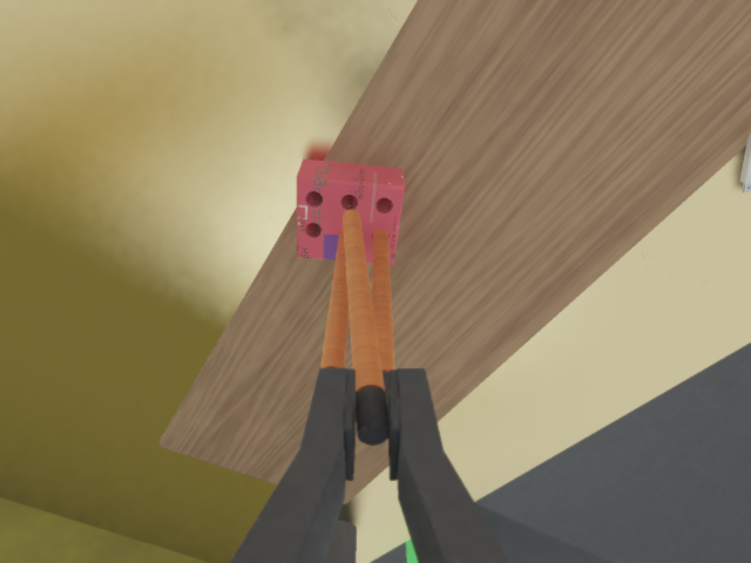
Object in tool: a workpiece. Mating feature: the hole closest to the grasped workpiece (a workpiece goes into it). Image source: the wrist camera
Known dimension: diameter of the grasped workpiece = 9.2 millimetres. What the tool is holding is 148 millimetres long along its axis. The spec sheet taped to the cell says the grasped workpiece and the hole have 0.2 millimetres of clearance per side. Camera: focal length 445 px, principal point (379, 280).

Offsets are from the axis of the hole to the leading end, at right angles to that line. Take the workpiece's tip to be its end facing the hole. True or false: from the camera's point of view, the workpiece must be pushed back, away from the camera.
True
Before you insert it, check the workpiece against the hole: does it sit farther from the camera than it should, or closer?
Closer
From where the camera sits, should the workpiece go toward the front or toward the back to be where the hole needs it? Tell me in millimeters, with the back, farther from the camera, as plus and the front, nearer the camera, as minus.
+1.5 mm
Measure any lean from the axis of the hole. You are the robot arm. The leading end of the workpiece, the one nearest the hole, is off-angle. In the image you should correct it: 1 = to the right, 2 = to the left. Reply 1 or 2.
1
